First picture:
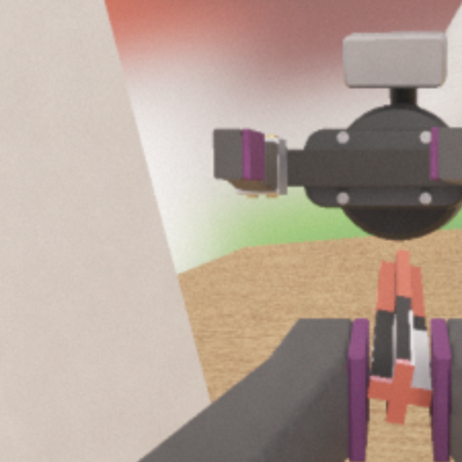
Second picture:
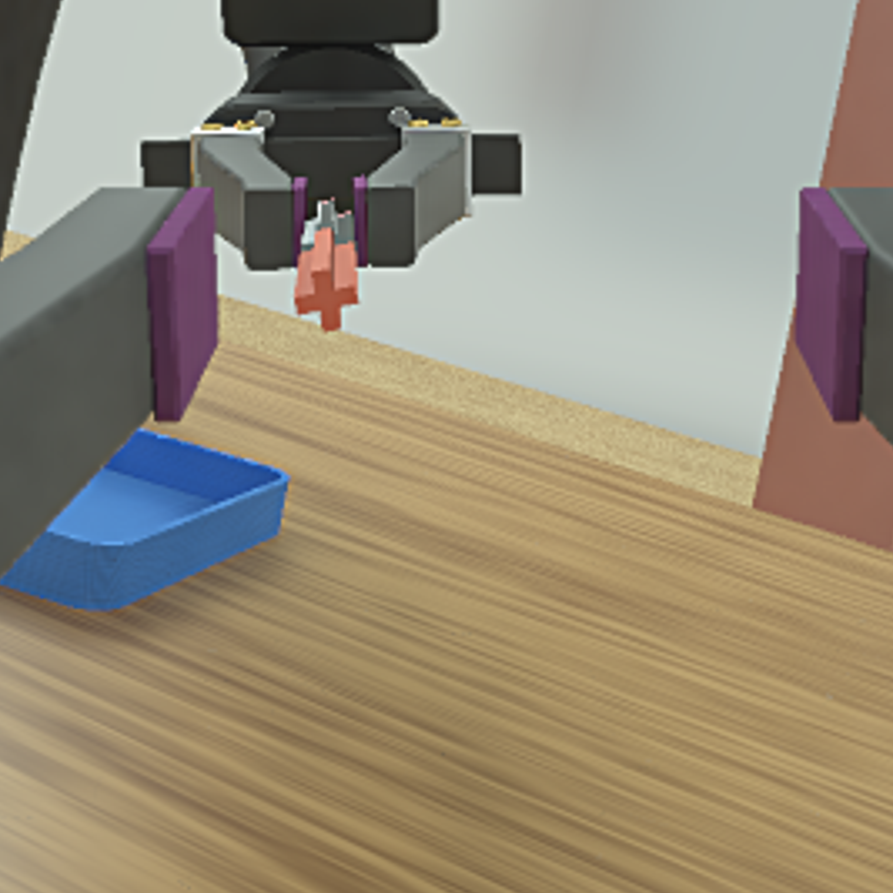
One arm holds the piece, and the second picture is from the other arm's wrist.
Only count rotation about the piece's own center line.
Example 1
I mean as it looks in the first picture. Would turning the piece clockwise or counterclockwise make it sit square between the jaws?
counterclockwise
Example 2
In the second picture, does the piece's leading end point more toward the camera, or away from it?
toward
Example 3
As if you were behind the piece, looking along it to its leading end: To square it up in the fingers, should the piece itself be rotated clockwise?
no
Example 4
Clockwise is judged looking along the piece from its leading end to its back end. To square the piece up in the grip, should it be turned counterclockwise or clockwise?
clockwise
